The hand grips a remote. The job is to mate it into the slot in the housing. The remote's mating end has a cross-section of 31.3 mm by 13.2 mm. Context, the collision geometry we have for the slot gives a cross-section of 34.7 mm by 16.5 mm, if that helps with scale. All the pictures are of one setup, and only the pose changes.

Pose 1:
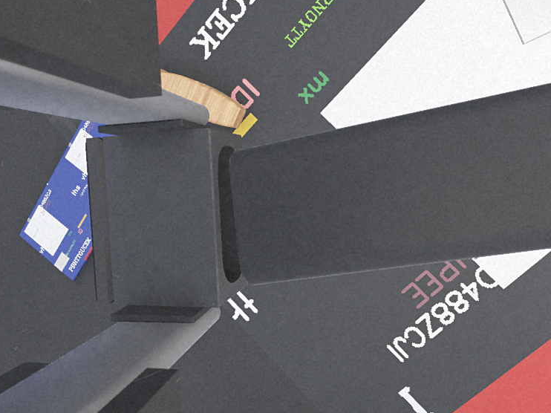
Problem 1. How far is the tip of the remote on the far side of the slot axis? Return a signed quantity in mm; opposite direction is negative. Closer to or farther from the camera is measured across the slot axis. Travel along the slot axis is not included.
-9.1

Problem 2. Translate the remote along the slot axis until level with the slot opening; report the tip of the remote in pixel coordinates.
x=218, y=218

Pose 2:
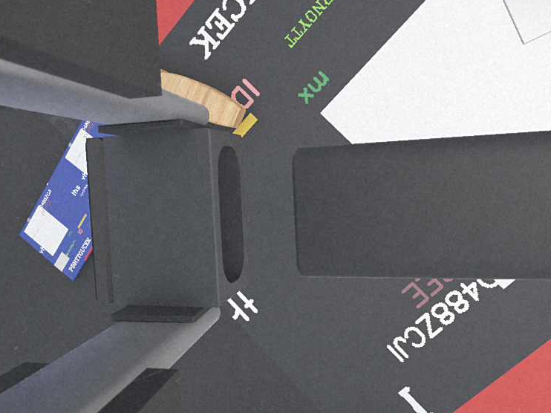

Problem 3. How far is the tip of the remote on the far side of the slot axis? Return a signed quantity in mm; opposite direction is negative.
0.0

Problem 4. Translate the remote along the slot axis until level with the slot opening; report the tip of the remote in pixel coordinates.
x=231, y=214

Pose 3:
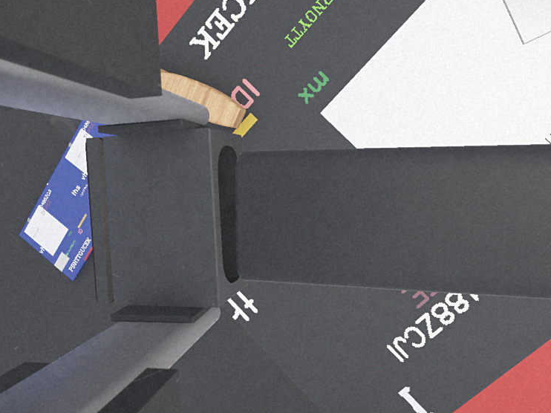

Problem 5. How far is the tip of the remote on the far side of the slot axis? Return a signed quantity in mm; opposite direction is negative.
-3.9

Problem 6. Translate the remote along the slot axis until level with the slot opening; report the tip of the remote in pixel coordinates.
x=226, y=215

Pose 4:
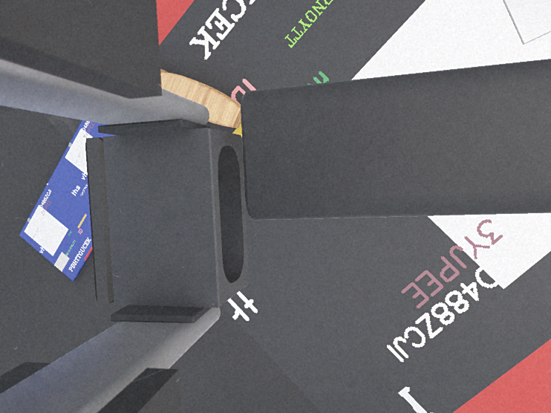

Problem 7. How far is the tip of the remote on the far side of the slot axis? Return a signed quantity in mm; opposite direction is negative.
-1.9

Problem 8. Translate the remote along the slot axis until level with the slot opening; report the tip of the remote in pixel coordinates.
x=226, y=157

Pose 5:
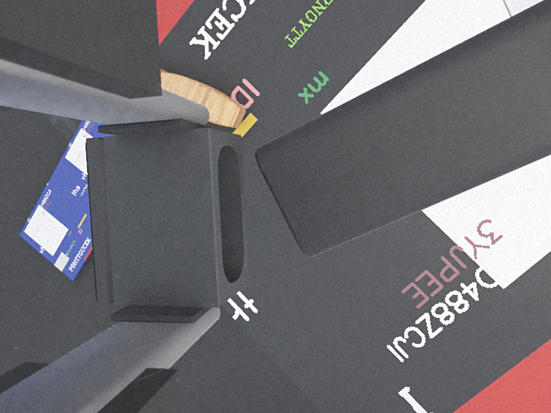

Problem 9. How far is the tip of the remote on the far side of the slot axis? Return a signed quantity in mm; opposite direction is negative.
5.3

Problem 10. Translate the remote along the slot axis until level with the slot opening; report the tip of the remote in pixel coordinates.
x=238, y=204
